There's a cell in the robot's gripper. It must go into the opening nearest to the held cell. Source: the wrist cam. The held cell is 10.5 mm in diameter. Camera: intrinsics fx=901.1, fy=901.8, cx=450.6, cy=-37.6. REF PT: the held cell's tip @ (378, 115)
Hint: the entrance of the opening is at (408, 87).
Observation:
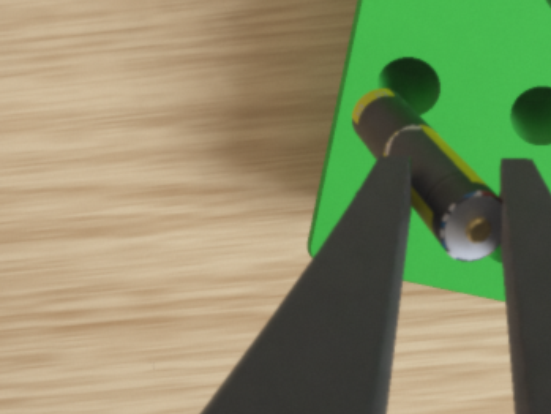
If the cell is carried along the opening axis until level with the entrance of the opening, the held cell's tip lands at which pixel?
(386, 84)
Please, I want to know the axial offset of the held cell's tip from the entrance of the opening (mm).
15.9 mm
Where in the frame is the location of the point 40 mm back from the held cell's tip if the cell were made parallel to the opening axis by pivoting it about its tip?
(352, 227)
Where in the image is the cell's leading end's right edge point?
(404, 116)
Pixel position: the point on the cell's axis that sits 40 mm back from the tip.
(465, 214)
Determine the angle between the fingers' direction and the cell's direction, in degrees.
23.1°
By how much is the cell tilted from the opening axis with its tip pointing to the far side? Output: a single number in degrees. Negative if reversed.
+5.1
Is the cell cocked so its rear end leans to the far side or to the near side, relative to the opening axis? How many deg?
Near side, 5.1°
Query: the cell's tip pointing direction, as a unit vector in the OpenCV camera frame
[-0.38, -0.20, 0.90]
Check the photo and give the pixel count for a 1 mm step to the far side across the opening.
4.7
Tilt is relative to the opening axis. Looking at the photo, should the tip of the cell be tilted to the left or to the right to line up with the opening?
To the right.
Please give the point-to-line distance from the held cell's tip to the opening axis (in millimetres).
4.5 mm
